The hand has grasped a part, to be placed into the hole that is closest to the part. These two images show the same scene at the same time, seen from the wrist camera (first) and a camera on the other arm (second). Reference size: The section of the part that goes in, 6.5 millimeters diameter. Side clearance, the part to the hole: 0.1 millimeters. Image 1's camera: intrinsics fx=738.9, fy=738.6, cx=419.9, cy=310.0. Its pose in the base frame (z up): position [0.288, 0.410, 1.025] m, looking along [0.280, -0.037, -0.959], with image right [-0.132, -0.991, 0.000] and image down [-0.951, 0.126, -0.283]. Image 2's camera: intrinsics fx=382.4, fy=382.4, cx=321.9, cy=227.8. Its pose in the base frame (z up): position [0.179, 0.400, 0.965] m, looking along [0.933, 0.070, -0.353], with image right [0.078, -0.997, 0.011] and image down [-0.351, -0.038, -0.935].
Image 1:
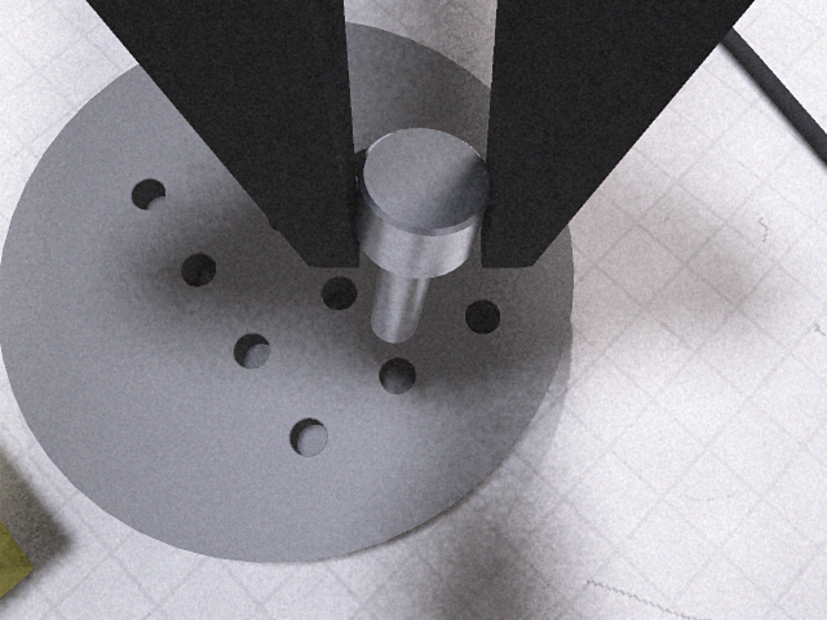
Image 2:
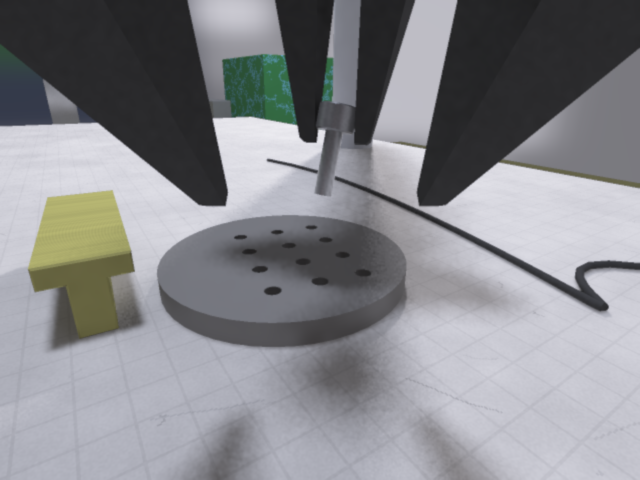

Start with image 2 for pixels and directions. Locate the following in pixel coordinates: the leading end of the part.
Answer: (322, 194)
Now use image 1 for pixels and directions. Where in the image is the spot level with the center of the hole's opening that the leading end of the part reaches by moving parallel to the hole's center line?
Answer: (400, 373)
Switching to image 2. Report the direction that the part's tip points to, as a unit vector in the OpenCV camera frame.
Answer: [-0.18, 0.97, 0.18]
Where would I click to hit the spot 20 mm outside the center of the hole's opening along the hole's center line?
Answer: (320, 234)
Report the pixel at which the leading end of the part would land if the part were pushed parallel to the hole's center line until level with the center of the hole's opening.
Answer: (321, 281)
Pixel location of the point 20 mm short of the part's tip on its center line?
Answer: (332, 139)
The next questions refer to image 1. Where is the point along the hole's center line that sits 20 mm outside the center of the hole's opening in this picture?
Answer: (393, 350)
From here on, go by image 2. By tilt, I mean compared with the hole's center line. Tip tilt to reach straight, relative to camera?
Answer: 10° away from the camera.
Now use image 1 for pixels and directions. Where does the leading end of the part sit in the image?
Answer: (394, 322)
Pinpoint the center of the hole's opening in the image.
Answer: (397, 375)
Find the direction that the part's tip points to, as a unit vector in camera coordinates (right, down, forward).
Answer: [-0.13, 0.47, 0.87]
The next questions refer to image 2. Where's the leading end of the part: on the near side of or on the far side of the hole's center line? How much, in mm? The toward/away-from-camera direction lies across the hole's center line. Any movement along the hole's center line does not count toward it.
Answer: far side, 0.2 mm
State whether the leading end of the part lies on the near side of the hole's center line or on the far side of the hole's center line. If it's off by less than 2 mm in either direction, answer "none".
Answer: none
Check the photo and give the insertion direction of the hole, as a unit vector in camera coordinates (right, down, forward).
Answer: [-0.01, 0.94, 0.35]
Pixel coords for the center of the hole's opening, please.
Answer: (320, 281)
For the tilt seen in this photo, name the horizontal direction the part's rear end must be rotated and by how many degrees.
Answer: Left, 10°
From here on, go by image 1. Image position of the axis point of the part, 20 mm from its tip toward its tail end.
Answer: (411, 243)
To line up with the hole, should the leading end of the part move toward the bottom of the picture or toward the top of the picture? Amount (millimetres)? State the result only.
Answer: down, 0.3 mm
